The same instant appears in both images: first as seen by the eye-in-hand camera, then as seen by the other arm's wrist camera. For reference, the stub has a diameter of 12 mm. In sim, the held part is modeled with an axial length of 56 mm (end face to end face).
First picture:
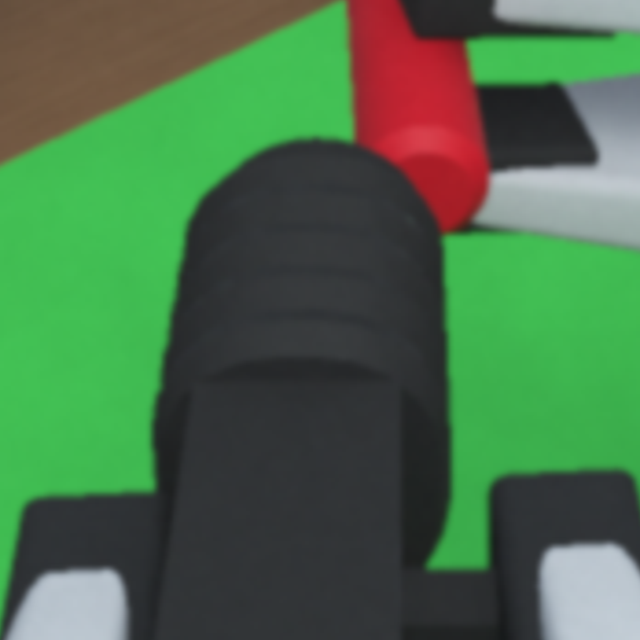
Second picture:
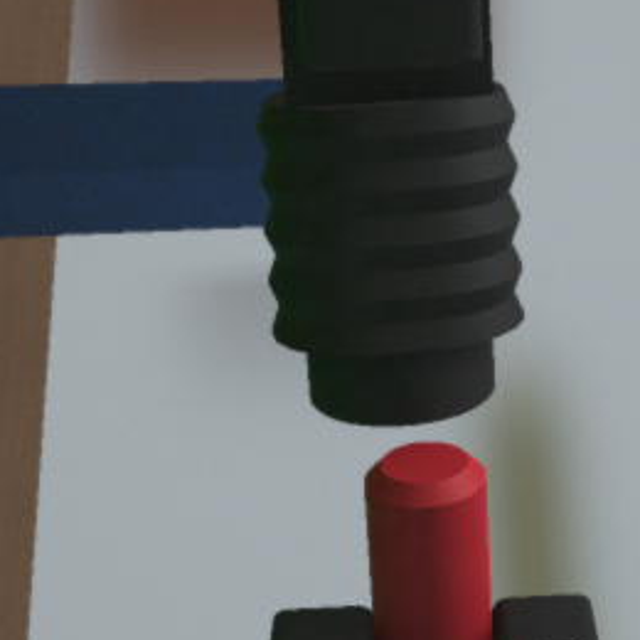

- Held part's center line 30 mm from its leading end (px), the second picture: (385, 106)
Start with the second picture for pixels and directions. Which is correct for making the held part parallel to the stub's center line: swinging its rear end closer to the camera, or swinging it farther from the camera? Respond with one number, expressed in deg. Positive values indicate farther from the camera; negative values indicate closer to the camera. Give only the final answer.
-3
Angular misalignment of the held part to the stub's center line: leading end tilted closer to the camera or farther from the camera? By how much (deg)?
Closer, 3°
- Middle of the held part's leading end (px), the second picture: (403, 391)
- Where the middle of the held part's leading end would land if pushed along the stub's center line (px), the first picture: (318, 207)
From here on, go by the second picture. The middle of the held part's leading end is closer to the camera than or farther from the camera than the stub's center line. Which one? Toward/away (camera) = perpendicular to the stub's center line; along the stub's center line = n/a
Farther
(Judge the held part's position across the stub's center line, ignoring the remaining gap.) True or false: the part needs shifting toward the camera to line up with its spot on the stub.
True
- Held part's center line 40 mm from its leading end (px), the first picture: (294, 584)
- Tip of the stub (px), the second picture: (424, 461)
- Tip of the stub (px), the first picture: (424, 194)
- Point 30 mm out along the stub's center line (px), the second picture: (409, 163)
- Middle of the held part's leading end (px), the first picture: (318, 230)
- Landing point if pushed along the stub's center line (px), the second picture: (404, 421)
